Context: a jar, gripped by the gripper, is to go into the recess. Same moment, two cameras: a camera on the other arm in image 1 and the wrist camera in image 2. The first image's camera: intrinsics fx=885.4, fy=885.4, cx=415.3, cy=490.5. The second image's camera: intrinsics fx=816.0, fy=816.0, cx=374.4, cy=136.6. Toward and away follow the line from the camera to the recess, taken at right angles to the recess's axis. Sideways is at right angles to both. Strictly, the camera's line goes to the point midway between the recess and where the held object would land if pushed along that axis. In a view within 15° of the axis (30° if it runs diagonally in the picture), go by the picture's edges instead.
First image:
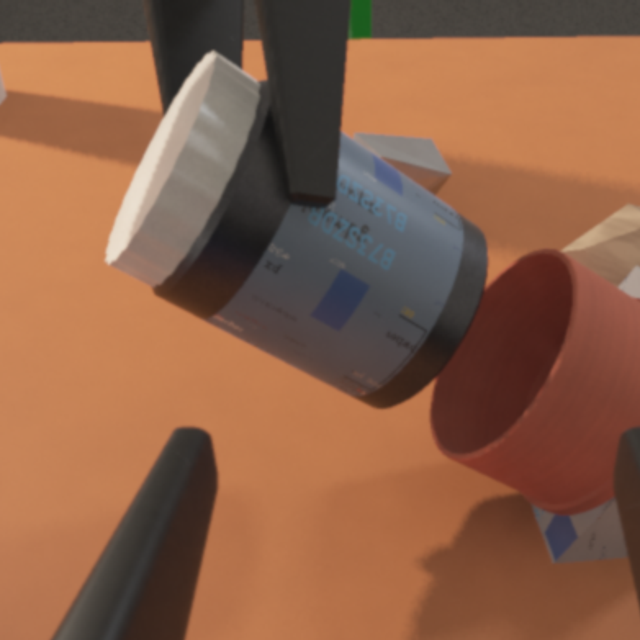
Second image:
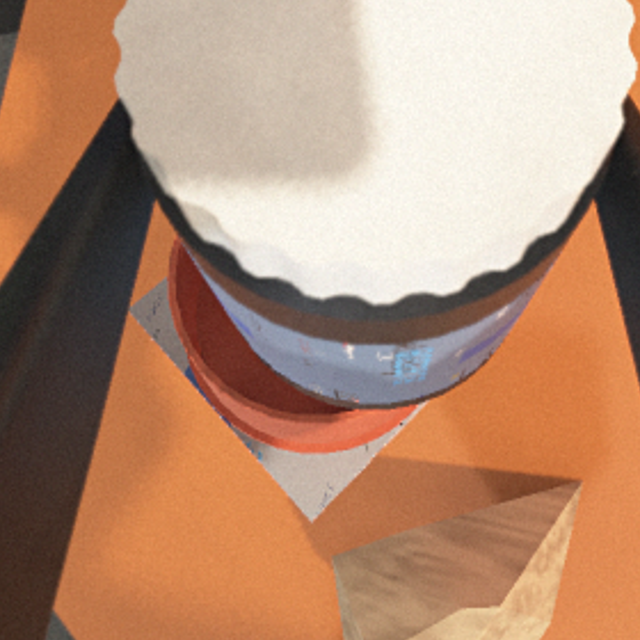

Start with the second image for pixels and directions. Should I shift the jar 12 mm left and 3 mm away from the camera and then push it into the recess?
Not yet. Swing the jar's rear end 3 deg right, pivoting on its leading end. Then make that move, and slide it straight in.
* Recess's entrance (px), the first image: (496, 353)
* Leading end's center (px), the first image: (423, 318)
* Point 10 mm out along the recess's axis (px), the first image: (470, 338)
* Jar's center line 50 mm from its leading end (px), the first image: (280, 232)
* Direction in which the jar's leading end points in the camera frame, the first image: [0.78, 0.37, 0.50]
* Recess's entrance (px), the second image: (318, 268)
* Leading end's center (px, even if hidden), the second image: (374, 256)
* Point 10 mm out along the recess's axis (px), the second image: (318, 254)
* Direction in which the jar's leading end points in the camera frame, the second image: [0.00, 0.44, 0.90]
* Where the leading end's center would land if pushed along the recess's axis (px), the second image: (369, 285)
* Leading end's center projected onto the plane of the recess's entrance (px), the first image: (478, 348)
